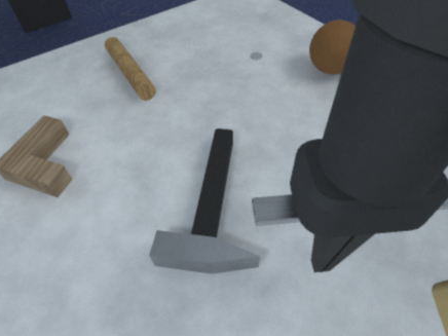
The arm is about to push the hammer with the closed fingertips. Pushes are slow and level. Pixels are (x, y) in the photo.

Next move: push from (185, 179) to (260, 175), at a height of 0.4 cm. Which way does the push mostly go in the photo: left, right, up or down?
right

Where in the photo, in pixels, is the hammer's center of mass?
(198, 246)

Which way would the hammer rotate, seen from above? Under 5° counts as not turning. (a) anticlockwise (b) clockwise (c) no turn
b
